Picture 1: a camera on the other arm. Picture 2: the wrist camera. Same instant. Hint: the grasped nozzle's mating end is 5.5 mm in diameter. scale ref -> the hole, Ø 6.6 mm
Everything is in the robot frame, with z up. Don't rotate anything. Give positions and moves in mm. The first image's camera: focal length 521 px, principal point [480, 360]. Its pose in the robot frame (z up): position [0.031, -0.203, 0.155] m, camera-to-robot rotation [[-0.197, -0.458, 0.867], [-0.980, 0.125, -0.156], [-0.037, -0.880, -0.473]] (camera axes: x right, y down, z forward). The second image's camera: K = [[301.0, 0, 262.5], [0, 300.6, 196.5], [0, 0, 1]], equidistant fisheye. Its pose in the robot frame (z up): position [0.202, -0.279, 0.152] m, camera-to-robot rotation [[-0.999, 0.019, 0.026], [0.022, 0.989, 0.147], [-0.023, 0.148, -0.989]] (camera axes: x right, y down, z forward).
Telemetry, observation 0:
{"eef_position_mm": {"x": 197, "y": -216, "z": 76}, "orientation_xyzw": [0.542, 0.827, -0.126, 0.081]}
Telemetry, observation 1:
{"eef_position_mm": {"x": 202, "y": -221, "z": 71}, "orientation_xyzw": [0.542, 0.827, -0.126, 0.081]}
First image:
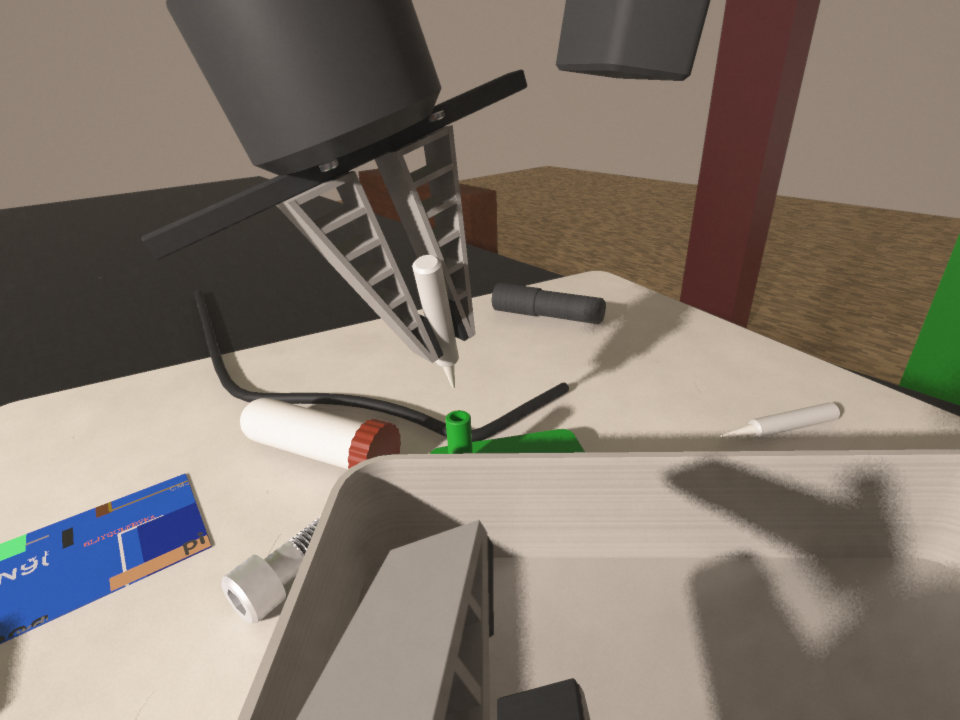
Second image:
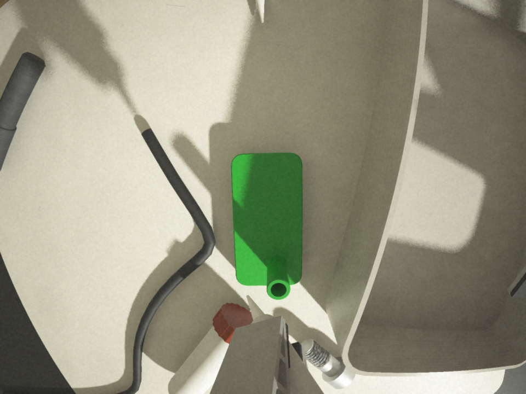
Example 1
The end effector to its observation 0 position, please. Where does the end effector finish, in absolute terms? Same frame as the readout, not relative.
{"x": 197, "y": -216, "z": 76}
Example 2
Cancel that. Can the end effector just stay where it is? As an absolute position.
{"x": 202, "y": -221, "z": 71}
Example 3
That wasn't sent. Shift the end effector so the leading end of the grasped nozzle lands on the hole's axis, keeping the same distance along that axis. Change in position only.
{"x": -12, "y": 0, "z": 0}
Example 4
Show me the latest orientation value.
[0.542, 0.827, -0.126, 0.081]
